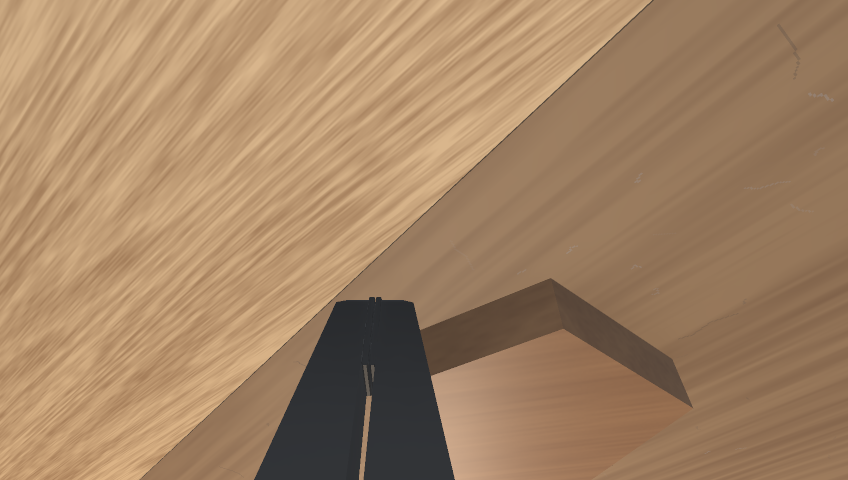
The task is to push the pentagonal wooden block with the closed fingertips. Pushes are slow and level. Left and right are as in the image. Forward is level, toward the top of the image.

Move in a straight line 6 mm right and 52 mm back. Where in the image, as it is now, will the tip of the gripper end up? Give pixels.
(411, 437)

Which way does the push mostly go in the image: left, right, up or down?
down

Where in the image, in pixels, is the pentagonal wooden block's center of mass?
(521, 403)

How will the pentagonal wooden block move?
It slides, and turns counterclockwise by about 40° (seen from above).

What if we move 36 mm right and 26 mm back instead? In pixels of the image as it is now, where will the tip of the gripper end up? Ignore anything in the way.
(531, 385)
